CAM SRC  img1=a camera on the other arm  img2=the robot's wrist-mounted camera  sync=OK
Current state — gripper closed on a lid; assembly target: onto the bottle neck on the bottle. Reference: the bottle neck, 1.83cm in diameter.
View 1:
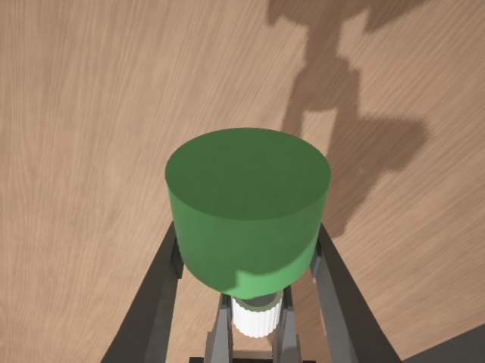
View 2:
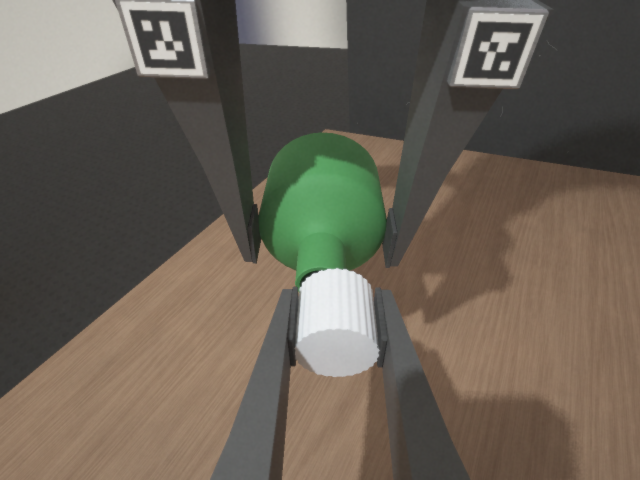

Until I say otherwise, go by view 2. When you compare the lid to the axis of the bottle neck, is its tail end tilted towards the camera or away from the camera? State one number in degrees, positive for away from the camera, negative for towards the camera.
0.0
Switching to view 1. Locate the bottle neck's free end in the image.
(246, 281)
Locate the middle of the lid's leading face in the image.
(256, 287)
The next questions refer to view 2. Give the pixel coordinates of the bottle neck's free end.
(320, 285)
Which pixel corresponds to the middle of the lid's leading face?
(335, 294)
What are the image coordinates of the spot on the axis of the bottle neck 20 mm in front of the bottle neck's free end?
(319, 332)
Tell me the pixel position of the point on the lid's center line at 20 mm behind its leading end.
(336, 344)
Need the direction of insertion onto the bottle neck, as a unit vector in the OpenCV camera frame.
[0.02, -0.65, 0.76]
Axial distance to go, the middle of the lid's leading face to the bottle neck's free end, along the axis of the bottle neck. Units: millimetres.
4 mm
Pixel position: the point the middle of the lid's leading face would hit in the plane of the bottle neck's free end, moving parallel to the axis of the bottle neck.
(335, 285)
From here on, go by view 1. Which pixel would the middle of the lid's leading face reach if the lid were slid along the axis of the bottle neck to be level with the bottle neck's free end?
(257, 281)
